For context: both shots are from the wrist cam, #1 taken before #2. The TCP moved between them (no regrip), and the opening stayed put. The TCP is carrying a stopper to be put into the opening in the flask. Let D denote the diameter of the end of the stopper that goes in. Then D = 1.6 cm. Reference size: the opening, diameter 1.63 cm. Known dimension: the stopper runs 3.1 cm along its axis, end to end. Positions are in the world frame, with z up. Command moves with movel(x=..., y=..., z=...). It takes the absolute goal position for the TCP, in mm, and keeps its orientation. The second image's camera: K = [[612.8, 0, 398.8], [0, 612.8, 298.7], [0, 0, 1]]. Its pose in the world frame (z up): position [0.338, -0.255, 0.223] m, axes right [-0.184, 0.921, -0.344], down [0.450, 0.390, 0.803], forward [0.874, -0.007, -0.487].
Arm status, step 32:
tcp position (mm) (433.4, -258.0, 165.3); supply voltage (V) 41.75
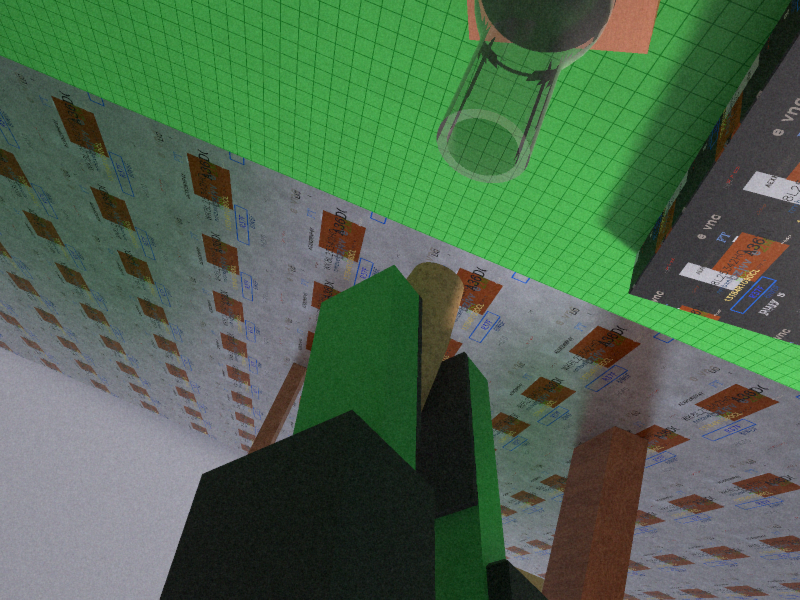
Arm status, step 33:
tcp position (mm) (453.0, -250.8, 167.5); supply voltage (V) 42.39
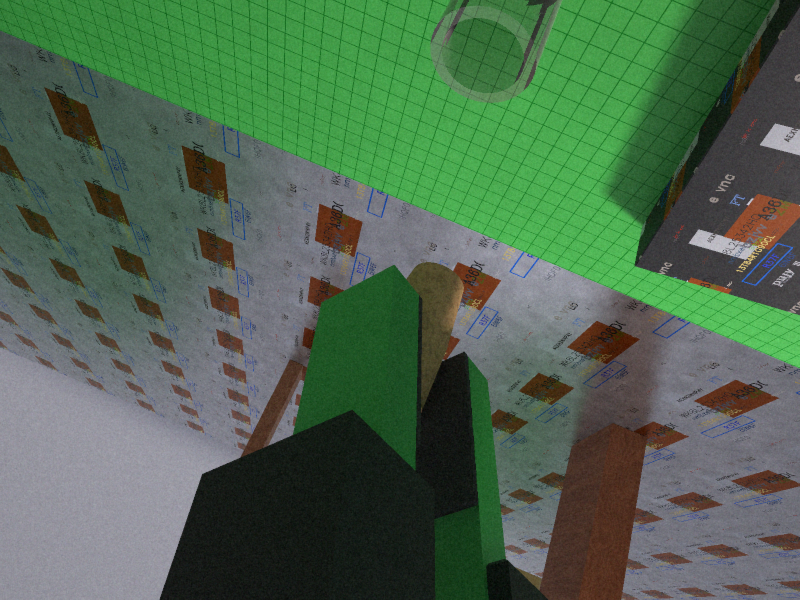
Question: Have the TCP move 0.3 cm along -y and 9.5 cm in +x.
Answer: movel(x=548.0, y=-253.8, z=167.5)

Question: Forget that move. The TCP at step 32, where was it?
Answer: (433.4, -258.0, 165.3)
